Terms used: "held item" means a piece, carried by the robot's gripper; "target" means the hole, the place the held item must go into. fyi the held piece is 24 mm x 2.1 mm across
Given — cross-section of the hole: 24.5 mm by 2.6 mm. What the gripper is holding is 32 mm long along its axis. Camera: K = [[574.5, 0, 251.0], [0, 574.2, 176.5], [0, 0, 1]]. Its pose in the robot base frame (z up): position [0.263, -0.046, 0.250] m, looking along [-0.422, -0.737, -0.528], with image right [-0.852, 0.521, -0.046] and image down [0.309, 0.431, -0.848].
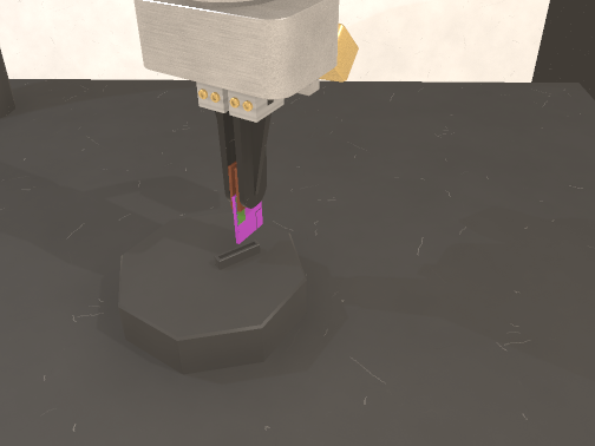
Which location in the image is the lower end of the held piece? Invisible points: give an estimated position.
(249, 233)
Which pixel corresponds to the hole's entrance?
(237, 250)
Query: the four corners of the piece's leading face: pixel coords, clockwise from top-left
(236, 243), (260, 223), (262, 224), (239, 244)
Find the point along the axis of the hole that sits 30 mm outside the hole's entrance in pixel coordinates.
(234, 208)
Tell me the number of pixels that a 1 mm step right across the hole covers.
1.7
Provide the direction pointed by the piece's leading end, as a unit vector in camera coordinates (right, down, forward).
[0.06, 0.87, 0.50]
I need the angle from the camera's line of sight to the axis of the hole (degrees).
51
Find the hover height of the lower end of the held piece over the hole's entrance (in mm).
6.2
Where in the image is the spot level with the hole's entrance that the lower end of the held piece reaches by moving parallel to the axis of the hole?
(250, 241)
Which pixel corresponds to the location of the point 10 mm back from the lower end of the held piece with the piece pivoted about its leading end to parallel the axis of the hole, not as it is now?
(249, 220)
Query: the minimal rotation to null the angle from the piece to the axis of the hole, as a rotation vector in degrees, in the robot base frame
[-2, 0, 0]
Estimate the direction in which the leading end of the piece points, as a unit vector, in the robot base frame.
[0.00, 0.04, -1.00]
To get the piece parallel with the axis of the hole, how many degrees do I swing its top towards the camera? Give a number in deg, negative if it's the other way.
2
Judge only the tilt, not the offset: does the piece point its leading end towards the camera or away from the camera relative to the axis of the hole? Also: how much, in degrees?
2° towards
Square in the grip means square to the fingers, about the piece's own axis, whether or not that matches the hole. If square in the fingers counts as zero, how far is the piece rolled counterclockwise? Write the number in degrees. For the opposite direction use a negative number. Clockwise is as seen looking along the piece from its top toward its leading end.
0
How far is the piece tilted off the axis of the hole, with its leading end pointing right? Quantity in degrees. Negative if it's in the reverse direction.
1
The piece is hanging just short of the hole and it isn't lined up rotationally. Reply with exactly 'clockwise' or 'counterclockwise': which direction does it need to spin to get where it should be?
clockwise
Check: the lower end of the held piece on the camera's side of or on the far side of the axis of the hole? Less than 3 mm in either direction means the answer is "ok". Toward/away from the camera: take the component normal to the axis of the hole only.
Far side
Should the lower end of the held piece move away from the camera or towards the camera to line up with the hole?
Towards
